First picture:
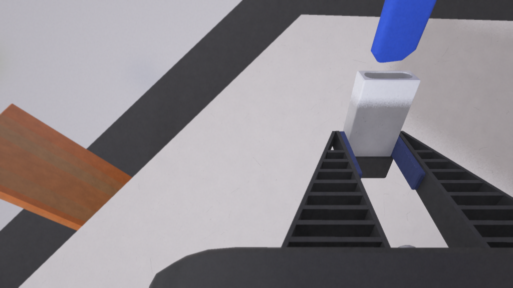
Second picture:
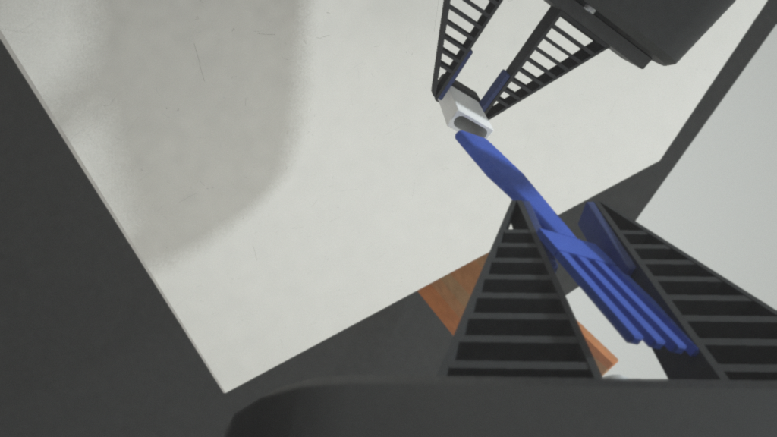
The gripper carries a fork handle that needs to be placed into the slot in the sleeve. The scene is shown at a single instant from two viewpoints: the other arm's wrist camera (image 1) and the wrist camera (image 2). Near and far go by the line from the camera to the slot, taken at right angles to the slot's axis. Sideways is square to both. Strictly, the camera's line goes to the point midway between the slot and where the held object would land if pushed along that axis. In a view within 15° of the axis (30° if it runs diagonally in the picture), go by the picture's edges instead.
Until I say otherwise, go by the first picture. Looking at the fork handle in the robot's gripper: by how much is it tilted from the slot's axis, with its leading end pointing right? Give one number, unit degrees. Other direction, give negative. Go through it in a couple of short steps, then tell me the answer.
Leading end at [389, 59]
10 mm back along its center line: [399, 32]
If it were straight, that would be at [398, 31]
The difference has a component of 1.2 px right
At about 3.18 px/mm, that's 1.2 / 3.18 = 0.4 mm
Its tail end leans asin(0.4 / 10) = 2° that way, so its leading end points left
=> -2

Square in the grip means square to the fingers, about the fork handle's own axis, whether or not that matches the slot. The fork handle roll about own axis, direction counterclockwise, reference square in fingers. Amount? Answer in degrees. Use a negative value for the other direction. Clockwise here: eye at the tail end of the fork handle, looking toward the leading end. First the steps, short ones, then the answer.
Across its leading end, its midline runs from [376, 61] to [402, 58]
Square in the fingers, that would run from [379, 63] to [399, 55]
So it's rolled about 20° clockwise
=> -20

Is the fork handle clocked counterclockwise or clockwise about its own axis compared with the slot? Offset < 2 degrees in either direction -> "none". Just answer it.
counterclockwise

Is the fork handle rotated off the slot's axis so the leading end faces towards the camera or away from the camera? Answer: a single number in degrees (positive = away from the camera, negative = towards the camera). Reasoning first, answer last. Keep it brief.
If it were straight, the fork handle would be seen about 71° from end-on
It's seen about 63° from end-on
Its tail end leans 71 - 63 = 8° towards the camera, so its leading end points away from the camera
=> 8

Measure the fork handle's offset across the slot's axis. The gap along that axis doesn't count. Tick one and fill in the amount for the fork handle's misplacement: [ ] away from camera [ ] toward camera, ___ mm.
Away from camera, 2.2 mm

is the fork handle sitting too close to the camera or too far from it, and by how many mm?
too far from the camera, 2.2 mm
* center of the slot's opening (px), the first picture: [388, 75]
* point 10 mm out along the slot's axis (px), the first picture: [396, 48]
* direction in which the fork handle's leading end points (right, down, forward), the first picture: [0.04, 0.68, 0.73]
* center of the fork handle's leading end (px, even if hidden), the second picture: [469, 136]
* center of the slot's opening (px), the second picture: [470, 128]
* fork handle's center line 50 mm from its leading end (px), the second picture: [512, 182]
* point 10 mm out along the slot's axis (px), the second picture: [474, 137]
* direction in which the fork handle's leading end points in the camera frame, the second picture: [-0.13, -0.49, 0.86]
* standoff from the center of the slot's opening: 5.0 mm
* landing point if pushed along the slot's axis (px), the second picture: [467, 132]
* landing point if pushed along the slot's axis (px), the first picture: [385, 72]

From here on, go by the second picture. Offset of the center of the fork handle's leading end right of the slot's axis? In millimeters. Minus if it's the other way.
-2.1

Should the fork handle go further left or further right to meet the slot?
right
